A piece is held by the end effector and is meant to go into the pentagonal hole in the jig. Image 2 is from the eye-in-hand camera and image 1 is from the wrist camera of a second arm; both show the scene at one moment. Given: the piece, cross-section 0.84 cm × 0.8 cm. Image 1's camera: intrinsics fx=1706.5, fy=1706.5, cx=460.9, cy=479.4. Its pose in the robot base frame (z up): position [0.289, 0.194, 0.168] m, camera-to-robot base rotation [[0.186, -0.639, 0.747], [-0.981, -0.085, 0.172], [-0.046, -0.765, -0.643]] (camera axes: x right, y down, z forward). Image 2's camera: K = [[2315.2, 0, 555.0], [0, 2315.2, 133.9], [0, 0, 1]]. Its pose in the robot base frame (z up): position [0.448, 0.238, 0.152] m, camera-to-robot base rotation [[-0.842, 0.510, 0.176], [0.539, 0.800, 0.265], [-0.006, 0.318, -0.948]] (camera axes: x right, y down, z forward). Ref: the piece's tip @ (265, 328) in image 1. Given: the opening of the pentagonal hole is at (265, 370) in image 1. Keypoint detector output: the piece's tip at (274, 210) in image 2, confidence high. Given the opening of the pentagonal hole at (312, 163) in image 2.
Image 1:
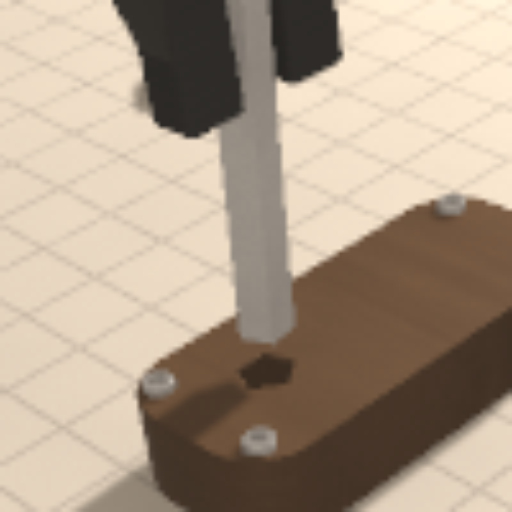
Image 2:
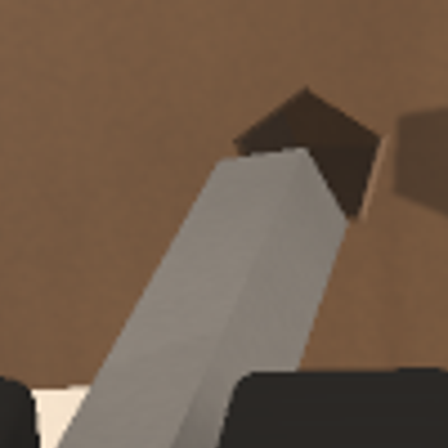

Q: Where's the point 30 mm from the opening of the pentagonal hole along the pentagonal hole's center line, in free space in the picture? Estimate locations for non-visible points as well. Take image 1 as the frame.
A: (239, 197)
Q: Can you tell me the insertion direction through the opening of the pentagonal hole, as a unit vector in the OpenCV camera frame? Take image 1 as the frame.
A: [0.05, 0.76, 0.64]
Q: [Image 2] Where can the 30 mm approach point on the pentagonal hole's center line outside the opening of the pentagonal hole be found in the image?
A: (248, 361)
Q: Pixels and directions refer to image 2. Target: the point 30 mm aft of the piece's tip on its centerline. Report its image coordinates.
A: (187, 402)
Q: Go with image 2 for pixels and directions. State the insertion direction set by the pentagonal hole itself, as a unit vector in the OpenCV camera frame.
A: [0.01, -0.32, 0.95]
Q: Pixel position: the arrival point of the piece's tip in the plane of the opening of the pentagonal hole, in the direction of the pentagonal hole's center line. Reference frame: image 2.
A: (287, 173)
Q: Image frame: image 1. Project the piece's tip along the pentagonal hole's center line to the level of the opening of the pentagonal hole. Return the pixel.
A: (270, 364)
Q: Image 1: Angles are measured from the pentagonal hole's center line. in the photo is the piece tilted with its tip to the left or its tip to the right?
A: left
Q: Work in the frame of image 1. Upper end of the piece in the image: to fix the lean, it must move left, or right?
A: left
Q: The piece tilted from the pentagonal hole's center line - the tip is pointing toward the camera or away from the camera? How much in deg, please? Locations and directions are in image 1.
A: away, 2°
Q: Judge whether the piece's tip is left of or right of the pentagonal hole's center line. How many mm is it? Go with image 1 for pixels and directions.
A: right, 0.9 mm
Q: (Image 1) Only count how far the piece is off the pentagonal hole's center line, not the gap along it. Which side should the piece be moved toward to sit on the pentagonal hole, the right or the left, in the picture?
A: left
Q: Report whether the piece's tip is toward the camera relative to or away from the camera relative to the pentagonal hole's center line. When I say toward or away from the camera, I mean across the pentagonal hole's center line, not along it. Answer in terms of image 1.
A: away
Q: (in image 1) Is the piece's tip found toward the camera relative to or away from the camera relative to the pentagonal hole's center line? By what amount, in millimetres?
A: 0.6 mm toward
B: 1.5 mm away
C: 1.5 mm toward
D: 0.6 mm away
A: B
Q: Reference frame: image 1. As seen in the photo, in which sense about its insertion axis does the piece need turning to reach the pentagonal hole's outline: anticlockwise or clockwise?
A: anticlockwise
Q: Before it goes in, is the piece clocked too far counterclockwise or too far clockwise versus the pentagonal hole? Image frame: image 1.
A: clockwise
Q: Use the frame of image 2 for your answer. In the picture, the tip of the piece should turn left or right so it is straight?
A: left
